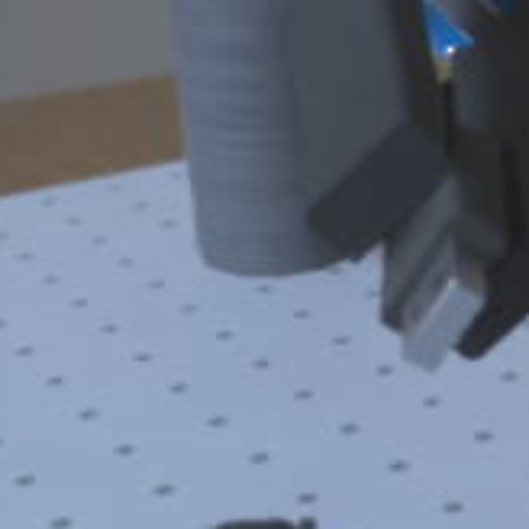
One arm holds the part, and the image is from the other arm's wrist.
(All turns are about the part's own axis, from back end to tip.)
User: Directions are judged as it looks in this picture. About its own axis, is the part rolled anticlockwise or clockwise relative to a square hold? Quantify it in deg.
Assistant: 14° anticlockwise
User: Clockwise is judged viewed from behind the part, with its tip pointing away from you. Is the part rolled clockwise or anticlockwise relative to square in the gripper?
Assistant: clockwise
